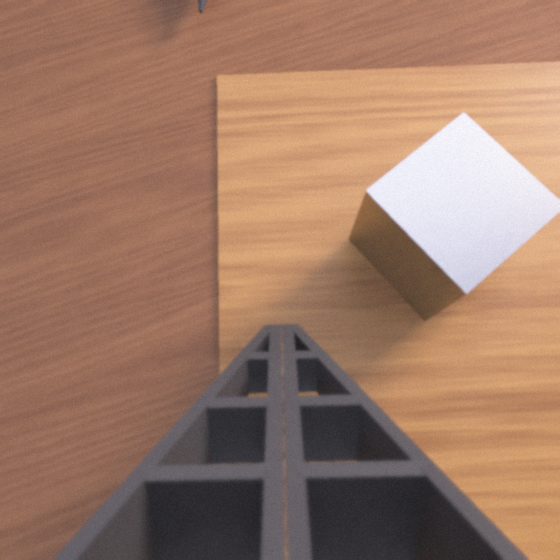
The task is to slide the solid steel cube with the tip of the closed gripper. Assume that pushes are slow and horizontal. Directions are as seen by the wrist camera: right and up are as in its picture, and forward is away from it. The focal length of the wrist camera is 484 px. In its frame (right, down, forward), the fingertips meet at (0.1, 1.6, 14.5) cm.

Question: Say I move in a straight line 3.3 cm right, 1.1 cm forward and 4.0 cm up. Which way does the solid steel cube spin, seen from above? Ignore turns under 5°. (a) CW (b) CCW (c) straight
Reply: a

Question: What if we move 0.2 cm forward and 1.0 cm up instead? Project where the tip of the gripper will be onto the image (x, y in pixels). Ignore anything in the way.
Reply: (281, 299)

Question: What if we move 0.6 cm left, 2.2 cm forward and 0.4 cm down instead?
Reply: (264, 337)
